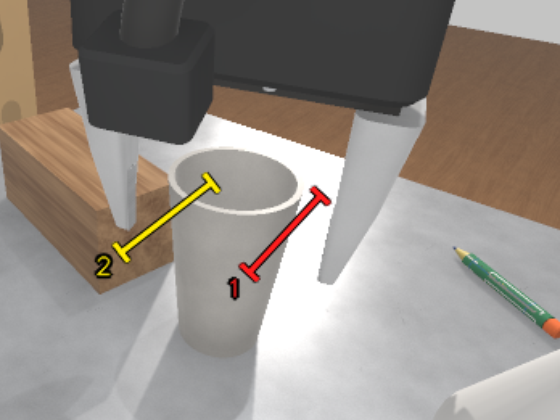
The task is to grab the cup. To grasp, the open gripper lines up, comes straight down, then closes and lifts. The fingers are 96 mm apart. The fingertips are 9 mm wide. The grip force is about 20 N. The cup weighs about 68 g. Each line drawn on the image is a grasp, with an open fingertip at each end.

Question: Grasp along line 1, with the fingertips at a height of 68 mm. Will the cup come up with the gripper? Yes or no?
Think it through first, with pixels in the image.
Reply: Open fingertips: (249, 272) and (320, 195)
Way in: a finger hits the cup at (266, 211).
Answer: No
